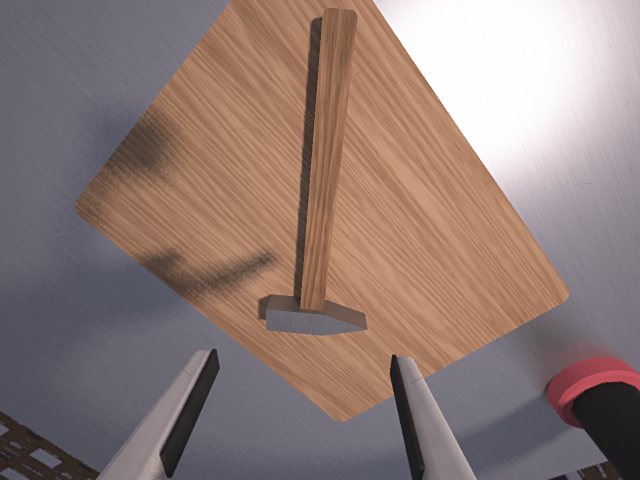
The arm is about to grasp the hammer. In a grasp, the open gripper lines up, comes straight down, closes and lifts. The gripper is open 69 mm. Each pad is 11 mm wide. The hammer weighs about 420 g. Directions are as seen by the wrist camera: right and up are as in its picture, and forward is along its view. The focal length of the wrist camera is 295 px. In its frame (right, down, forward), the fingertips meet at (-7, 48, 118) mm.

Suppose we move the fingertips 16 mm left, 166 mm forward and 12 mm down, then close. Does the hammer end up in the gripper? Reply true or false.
true
